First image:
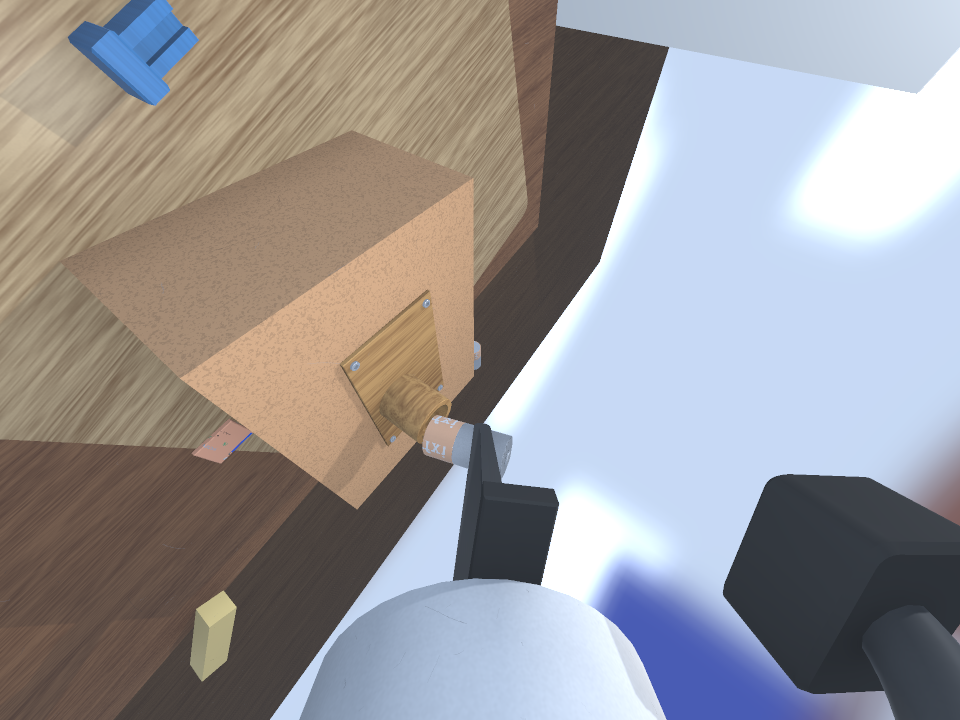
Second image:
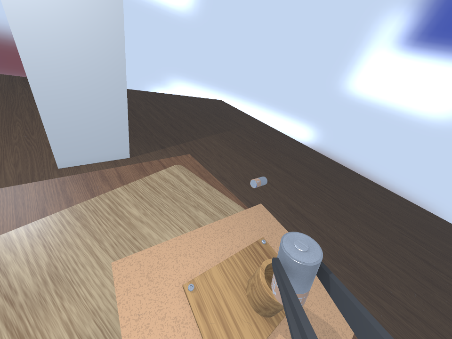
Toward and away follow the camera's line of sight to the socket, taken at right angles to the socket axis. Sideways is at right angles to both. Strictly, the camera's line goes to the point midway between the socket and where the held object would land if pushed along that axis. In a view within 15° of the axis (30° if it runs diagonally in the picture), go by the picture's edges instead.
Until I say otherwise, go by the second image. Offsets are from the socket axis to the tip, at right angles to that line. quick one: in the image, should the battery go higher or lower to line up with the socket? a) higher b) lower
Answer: a
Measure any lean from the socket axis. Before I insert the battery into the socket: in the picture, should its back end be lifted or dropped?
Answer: Dropped
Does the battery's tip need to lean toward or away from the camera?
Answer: It needs to lean toward the camera.
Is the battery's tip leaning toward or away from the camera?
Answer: It's leaning away from the camera.
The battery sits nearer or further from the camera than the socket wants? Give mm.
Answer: Nearer, 3.3 mm.
